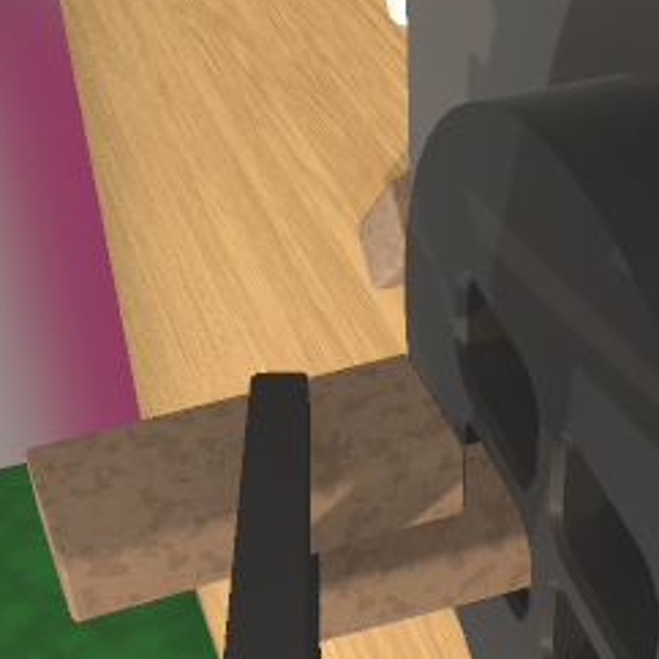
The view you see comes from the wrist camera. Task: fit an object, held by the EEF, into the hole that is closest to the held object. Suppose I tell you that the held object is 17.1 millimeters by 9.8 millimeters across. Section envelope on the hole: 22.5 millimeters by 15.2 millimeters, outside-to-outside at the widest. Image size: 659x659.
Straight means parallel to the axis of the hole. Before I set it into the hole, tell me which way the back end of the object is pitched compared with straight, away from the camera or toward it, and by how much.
Toward the camera by 3°
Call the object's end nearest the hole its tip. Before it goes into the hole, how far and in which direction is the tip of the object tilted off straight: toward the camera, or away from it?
3° away from the camera
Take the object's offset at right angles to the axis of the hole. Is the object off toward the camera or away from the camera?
toward the camera
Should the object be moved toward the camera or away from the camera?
away from the camera
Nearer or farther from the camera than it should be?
nearer
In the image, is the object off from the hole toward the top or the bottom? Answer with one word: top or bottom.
bottom
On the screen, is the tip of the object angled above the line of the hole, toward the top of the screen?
Yes
